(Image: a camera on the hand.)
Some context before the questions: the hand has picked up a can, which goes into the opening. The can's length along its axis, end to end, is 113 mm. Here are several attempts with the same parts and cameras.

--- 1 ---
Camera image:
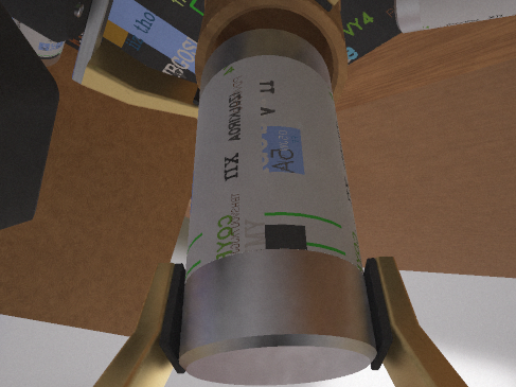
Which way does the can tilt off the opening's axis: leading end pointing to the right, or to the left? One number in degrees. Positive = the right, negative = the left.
-3

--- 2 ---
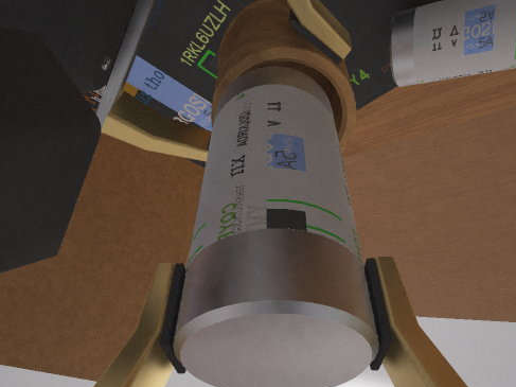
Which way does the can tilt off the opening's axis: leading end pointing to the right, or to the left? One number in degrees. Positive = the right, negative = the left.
0

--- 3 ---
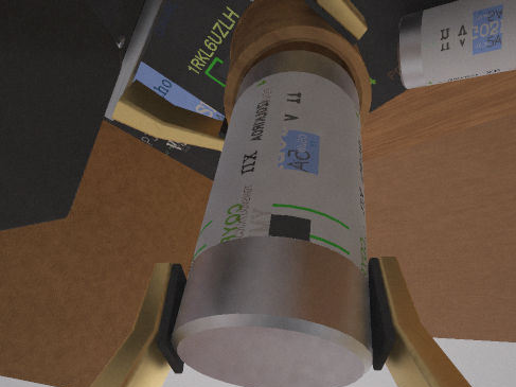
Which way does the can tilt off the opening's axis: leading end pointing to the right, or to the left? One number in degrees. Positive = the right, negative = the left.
7

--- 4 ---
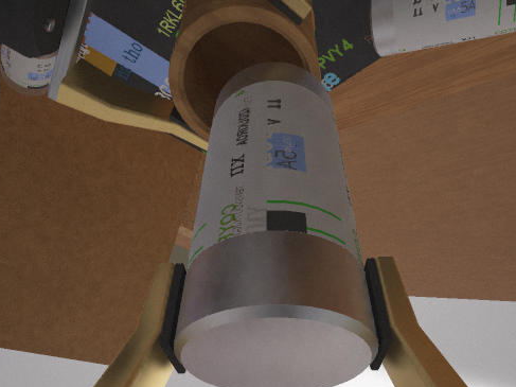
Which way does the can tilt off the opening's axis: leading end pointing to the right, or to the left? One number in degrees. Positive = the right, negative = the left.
1

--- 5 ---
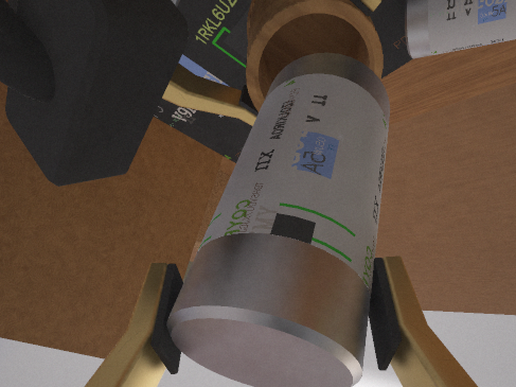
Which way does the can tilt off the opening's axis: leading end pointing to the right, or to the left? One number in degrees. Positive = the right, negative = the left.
14

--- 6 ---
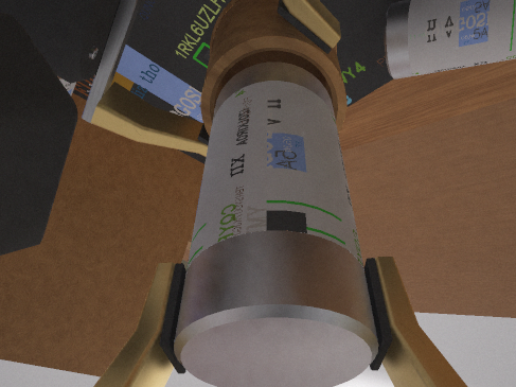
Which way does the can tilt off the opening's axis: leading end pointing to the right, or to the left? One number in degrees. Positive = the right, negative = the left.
0

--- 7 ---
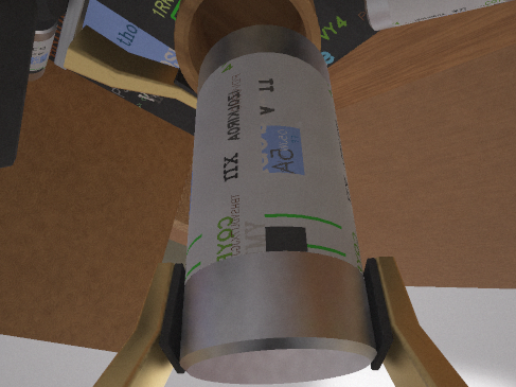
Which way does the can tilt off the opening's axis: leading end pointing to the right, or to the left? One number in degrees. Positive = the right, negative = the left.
-1

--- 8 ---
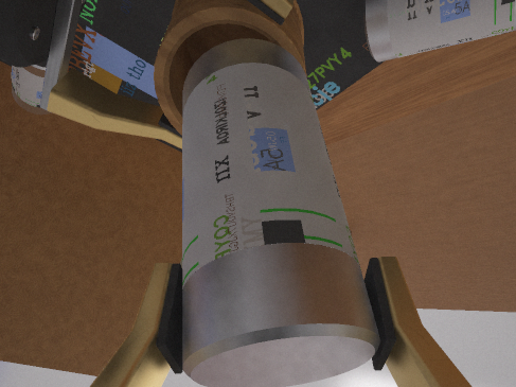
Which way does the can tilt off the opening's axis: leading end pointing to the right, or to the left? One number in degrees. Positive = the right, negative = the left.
-8
